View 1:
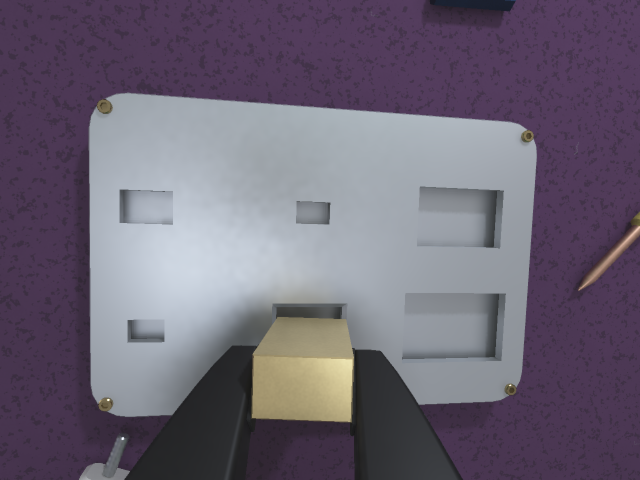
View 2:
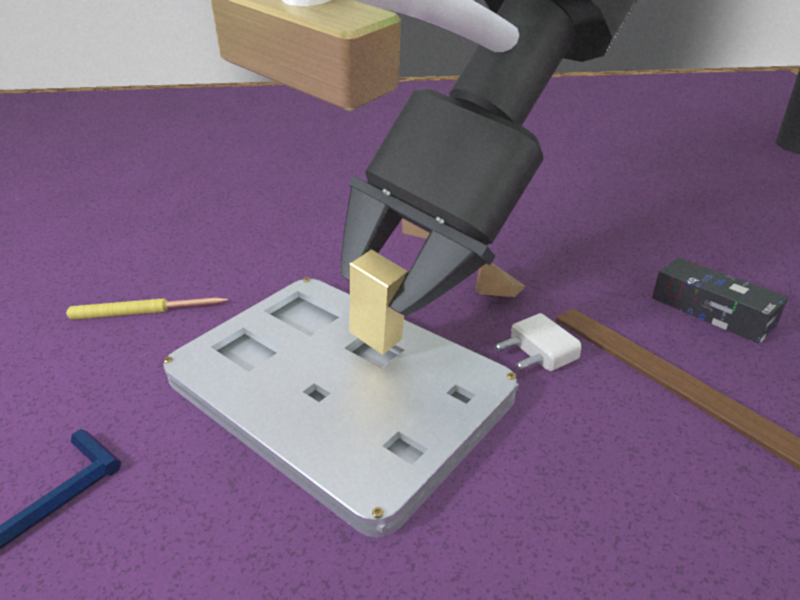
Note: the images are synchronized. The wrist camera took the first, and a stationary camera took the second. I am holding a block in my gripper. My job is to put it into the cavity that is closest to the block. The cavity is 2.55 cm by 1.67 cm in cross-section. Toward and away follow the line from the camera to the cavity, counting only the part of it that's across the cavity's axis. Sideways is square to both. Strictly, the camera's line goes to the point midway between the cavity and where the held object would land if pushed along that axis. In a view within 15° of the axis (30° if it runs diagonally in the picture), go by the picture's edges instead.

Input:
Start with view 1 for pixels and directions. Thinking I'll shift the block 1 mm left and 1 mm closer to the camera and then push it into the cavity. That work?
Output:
No. That move goes the wrong way. Swing the block's back end 7.9 deg right and 7.5 deg farther from the camera, pivoting on its leading end. Move the block 1 mm right and 1 mm closer to the camera. Then slide it straight in.
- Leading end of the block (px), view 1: (311, 339)
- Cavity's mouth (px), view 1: (309, 329)
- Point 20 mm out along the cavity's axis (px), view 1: (317, 345)
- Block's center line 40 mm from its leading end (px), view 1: (304, 375)
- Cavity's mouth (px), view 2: (374, 349)
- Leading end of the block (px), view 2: (375, 335)
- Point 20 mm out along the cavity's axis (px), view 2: (371, 320)
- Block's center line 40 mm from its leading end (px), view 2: (378, 282)
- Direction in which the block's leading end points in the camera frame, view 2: [-0.06, 0.73, 0.68]
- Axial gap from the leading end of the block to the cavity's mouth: 9 mm
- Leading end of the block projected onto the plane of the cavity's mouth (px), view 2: (376, 348)
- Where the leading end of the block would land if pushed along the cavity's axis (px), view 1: (308, 333)
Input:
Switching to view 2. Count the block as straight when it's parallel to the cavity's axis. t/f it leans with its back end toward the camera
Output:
true
